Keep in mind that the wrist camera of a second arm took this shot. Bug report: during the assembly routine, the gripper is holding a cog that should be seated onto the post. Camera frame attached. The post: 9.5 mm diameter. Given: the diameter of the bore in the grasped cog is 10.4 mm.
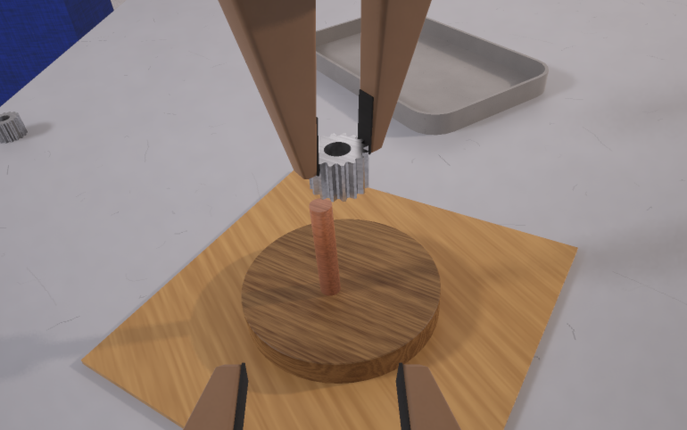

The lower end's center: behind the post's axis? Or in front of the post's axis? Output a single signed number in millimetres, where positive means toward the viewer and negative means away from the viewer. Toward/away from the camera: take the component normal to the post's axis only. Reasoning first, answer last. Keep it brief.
Lower end at [339, 184], post at [320, 205]
Gap along the axis ≈ 9.3 mm
Pushed straight on, it lands at [341, 202]
Its miss has a component of 0.1 px away from the viewer
Scale that way ≈ 1.48 px/mm
Offset = 0.1 / 1.48 = 0.1 mm
Answer: -0.1
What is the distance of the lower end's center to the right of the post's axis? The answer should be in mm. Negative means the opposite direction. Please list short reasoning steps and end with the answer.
Lower end at [339, 184], post at [320, 205]
Gap along the axis ≈ 9.3 mm
Pushed straight on, it lands at [341, 202]
Its miss has a component of 20.8 px to the right
Scale that way ≈ 2.44 px/mm
Offset = 20.8 / 2.44 = 8.5 mm
Answer: 8.5
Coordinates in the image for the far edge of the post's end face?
[319, 198]
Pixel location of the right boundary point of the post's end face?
[332, 203]
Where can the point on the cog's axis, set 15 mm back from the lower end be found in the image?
[337, 151]
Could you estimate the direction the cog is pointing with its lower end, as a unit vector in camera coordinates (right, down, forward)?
[0.07, 0.76, 0.64]
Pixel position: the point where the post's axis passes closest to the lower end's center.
[318, 186]
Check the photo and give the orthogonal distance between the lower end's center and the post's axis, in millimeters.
8.5 mm
